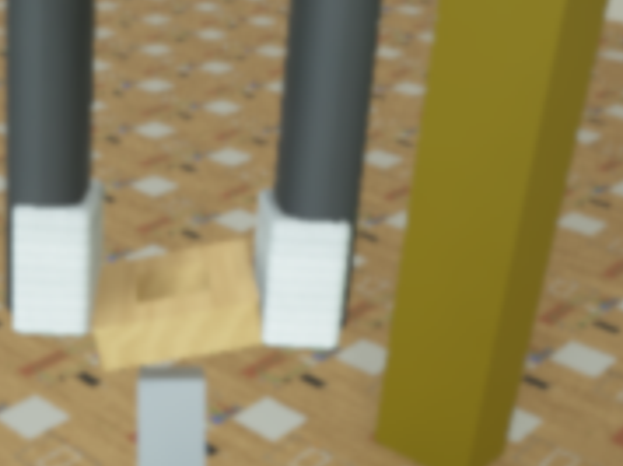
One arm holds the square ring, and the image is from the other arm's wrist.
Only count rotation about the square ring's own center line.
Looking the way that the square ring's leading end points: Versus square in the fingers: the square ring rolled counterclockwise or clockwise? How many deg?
counterclockwise, 2.4°

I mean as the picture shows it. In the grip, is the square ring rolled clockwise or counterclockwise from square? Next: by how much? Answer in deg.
counterclockwise, 2.4°
